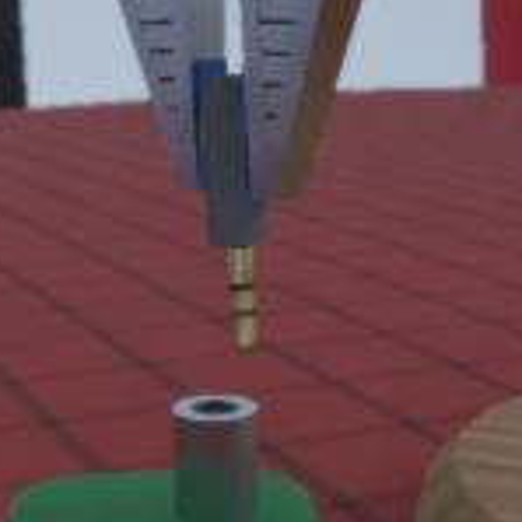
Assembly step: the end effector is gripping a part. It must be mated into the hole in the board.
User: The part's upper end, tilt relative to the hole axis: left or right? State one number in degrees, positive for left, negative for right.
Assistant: 3
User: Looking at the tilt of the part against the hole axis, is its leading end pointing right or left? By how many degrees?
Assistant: Right, 3°
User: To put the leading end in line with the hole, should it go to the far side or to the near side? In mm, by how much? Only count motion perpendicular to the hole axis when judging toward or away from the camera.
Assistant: Near side, 8.4 mm
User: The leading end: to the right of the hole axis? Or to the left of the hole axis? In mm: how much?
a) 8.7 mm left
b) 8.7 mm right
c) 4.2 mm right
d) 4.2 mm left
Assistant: c
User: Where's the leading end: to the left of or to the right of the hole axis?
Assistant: Right
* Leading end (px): x=245, y=346
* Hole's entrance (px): x=215, y=407
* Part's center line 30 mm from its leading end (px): x=229, y=125
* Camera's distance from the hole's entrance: 17.3 cm
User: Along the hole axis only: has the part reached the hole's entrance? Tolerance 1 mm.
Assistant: No
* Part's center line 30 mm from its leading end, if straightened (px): x=240, y=126
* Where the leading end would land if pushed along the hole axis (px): x=246, y=388
